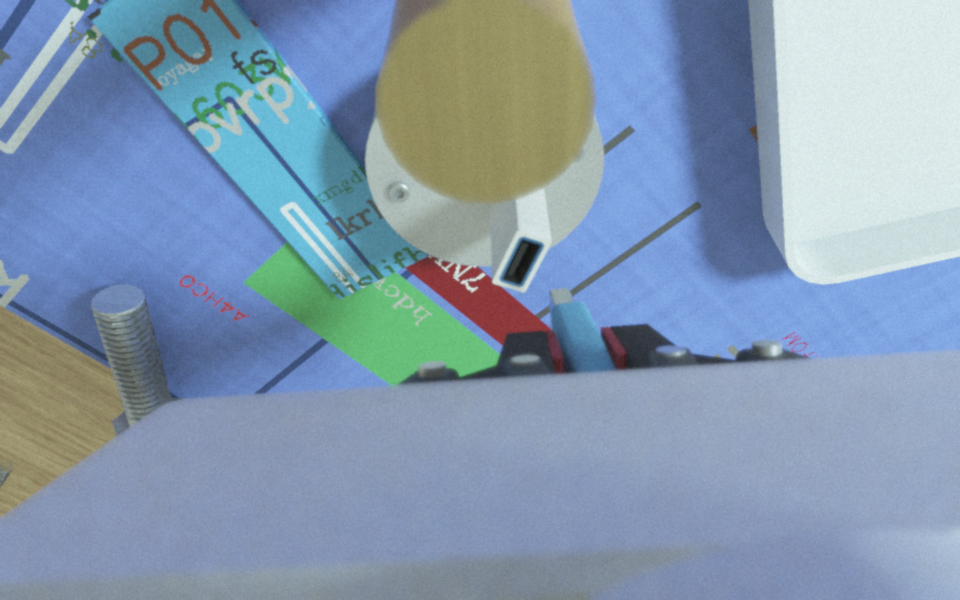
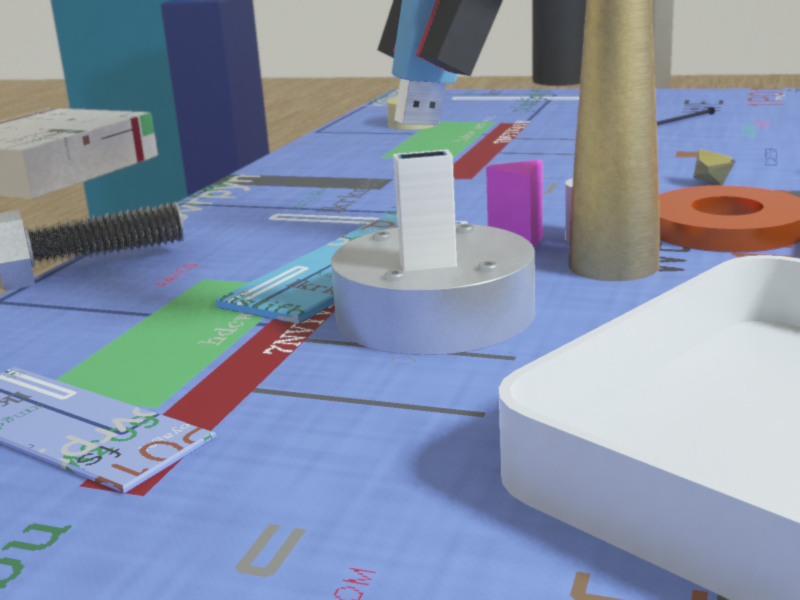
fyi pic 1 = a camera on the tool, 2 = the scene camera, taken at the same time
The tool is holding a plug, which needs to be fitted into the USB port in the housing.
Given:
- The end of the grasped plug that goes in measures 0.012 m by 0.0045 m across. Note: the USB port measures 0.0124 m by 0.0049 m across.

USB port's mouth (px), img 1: (521,262)
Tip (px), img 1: (559,311)
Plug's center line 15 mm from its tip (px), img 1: (572,345)
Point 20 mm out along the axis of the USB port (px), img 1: (526,317)
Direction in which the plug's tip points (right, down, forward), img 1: [-0.09, -0.45, 0.89]
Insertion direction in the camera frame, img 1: [-0.01, -0.62, 0.78]
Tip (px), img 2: (416,123)
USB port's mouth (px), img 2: (422,155)
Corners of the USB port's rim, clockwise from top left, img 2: (400,155), (442,151), (445,155), (402,158)
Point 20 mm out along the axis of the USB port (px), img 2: (418,84)
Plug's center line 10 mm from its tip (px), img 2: (422,86)
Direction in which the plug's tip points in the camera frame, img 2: [-0.15, 0.93, 0.34]
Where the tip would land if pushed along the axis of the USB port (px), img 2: (418,163)
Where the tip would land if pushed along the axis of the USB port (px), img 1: (555,282)
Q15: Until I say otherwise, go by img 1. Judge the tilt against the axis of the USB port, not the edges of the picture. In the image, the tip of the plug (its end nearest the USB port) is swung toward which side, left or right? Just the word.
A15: left
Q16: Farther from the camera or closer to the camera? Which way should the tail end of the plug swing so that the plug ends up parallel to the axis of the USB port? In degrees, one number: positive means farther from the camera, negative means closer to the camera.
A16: 11
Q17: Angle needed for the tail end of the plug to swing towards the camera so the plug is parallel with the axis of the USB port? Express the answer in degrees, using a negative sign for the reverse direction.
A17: -11
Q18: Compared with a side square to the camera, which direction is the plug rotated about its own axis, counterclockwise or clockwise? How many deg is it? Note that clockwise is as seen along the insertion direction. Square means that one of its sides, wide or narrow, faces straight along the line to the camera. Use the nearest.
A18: 16° clockwise
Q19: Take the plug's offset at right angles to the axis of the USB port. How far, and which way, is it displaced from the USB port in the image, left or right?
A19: 7.4 mm right
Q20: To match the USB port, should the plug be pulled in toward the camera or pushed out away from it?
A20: Pulled in
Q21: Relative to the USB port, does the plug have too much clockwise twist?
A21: No.
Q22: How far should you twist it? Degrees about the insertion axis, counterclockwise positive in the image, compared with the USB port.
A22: -26
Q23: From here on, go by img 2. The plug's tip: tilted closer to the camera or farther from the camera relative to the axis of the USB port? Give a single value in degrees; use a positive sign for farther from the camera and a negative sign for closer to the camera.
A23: -1
